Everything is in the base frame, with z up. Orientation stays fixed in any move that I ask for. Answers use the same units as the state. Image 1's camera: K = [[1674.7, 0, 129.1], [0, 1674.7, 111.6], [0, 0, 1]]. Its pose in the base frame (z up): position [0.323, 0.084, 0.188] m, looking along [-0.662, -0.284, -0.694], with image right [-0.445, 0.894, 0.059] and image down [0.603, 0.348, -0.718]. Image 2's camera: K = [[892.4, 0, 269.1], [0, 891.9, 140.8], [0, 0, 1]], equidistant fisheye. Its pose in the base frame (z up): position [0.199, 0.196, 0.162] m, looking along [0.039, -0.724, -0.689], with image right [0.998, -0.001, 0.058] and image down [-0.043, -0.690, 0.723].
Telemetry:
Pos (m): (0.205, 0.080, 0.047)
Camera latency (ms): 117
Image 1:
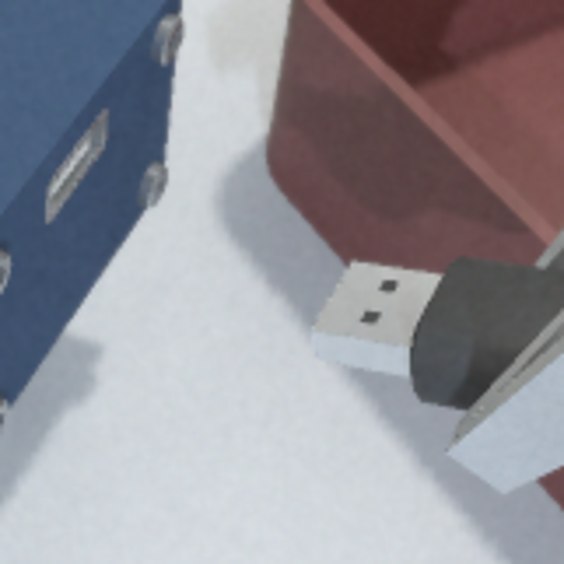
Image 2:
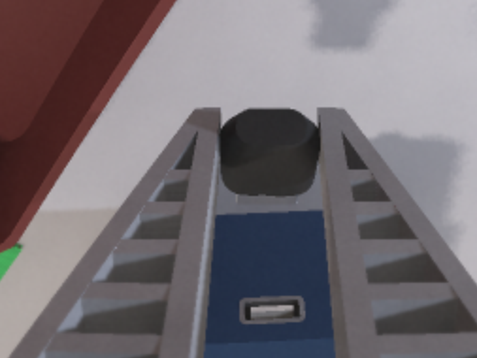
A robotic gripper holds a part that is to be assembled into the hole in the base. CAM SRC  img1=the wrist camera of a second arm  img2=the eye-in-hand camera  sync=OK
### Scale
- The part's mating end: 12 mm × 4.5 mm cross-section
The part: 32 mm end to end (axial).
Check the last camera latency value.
117 ms
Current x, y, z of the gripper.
(0.205, 0.080, 0.047)
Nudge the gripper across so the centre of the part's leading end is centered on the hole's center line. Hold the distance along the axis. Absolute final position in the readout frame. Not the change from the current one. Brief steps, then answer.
Now at (0.205, 0.080, 0.047)
Move by (0.001, 0.000, 0.007)
x: 0.205 + 0.001 = 0.206
y: 0.080 + 0.000 = 0.080
z: 0.047 + 0.007 = 0.054
Answer: (0.206, 0.080, 0.054)
